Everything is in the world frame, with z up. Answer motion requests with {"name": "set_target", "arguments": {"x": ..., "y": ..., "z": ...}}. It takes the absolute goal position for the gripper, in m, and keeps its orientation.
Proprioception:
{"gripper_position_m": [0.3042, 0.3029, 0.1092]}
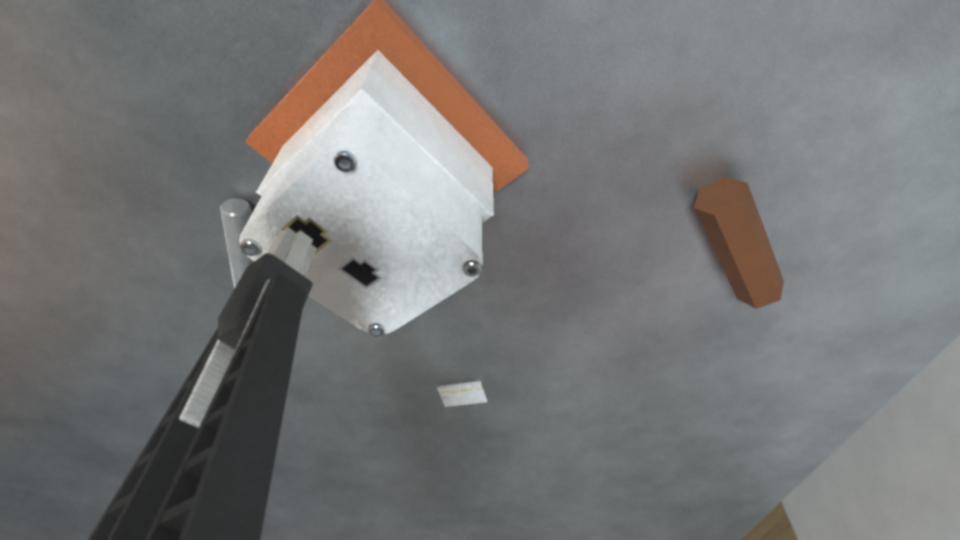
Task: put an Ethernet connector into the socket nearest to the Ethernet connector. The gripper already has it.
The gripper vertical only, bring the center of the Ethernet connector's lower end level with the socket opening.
{"name": "set_target", "arguments": {"x": 0.3042, "y": 0.3029, "z": 0.1036}}
